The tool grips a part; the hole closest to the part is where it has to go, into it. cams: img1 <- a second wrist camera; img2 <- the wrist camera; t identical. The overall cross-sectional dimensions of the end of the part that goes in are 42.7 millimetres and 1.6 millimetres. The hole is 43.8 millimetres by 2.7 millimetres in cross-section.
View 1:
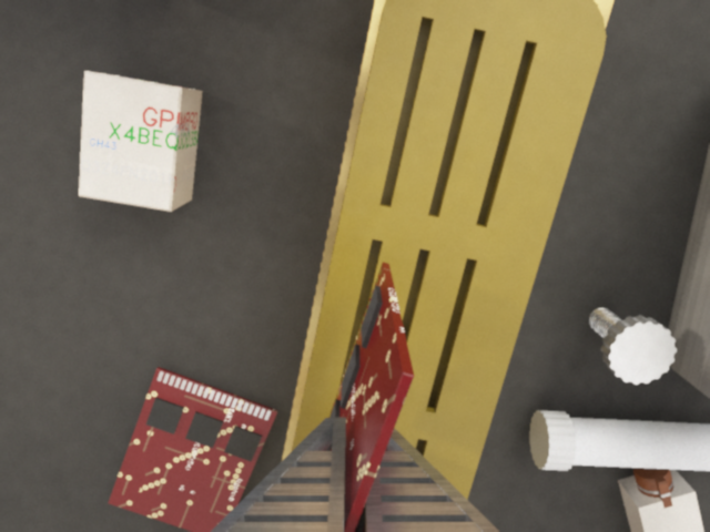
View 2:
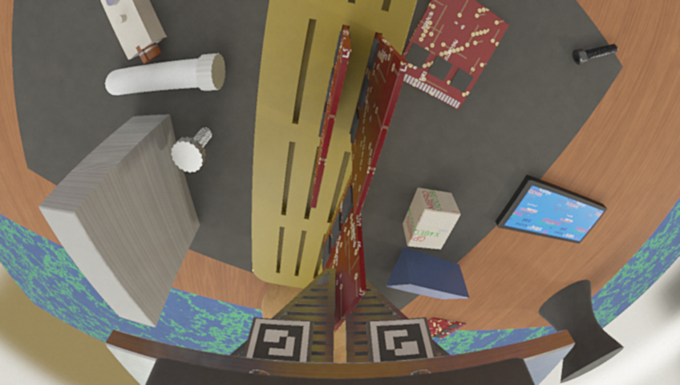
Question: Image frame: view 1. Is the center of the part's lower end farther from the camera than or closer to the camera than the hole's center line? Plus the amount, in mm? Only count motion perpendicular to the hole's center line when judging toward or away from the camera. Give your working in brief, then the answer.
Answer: View 1: leading end at (357, 345), hole at (359, 321)
View 2: leading end at (338, 206), hole at (337, 190)
Let g be the gap along the axis, d the offset away from view 1's camera, and s the offset to the right in view 1
s ≈ -0.9 mm
In view 1 it looks 5.7 mm out along the axis: 0.36 g + 0.93 d + 0.01 s = 5.7
In view 2 it looks 7.0 mm out along the axis: 0.61 g - 0.79 d + 0.06 s = 7.0
Solving: g = 13.0 mm, d = 1.1 mm
Answer: farther, 1.1 mm
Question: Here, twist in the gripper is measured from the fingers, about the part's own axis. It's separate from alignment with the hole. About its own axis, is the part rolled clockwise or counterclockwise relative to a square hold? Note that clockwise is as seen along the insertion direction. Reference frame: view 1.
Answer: clockwise
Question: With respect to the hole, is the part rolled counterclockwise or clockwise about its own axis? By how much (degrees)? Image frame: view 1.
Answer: clockwise, 6 deg
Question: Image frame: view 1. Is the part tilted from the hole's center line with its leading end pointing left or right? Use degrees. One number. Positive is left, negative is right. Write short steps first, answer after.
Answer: Leading end at (357, 345)
50 mm back along its center line: (358, 476)
If it were straight, that would be at (362, 476)
The difference has a component of 4.3 px left
At about 6.6 px/mm, that's 4.3 / 6.6 = 0.7 mm
Its rear end leans asin(0.7 / 50) = 1° that way, so its leading end points right
Answer: -1
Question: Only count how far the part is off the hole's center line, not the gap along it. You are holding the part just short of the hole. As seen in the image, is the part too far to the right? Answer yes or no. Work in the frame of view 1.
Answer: No
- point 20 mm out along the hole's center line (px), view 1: (361, 352)
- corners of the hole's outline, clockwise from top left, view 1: (372, 239), (383, 241), (347, 397), (337, 395)
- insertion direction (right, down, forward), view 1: [-0.01, -0.26, 0.96]
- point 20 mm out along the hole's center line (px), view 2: (336, 219)
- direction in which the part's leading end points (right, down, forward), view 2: [0.00, -0.61, 0.79]
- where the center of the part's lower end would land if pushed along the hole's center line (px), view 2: (339, 188)
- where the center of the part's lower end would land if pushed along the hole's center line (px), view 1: (356, 325)
